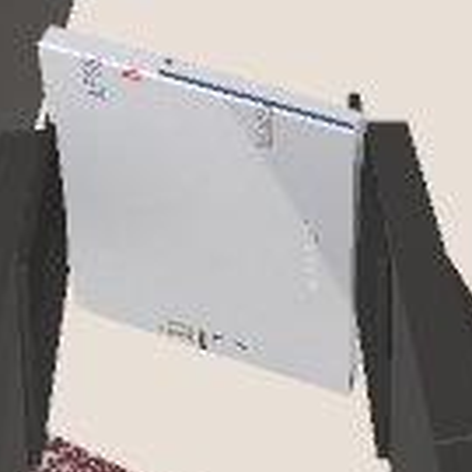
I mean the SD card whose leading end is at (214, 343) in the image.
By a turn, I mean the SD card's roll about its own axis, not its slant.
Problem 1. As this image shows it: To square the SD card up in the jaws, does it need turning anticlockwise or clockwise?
Anticlockwise
